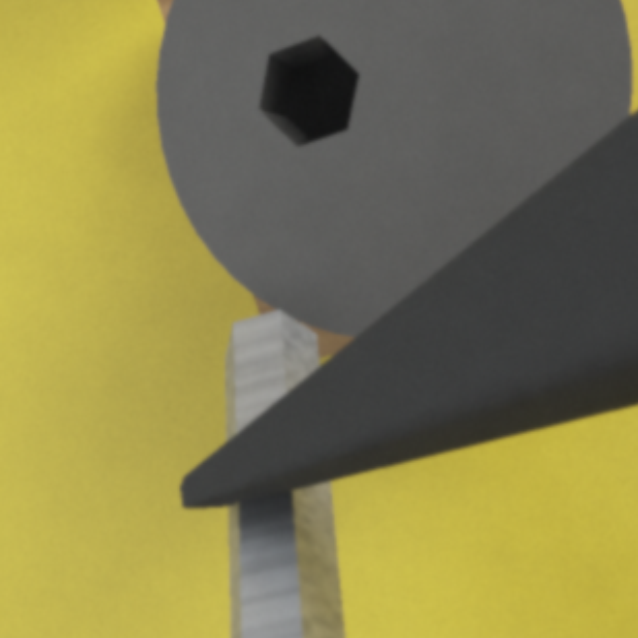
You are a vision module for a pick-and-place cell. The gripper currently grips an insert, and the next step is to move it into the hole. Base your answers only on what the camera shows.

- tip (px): (270, 346)
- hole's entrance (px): (308, 92)
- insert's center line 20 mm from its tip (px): (278, 493)
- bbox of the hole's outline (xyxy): [259, 37, 358, 145]
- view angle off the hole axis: 8.9°
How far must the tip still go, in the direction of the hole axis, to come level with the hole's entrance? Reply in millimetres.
Can't tell exactly from nearly end-on: roughly 0 to 10 mm. A look from the side would help.
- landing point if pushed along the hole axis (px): (274, 343)
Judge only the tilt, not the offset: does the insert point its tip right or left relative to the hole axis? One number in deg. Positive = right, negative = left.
-10.3
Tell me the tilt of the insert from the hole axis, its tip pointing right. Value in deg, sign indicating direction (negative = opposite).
-10.3
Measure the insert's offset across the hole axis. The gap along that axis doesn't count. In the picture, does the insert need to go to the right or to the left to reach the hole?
It needs to go to the right.
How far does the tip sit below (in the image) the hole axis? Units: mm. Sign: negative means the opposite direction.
25
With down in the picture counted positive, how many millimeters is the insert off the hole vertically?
25 mm
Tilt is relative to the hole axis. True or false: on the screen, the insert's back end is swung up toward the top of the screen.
False
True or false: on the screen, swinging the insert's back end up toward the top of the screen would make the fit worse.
False
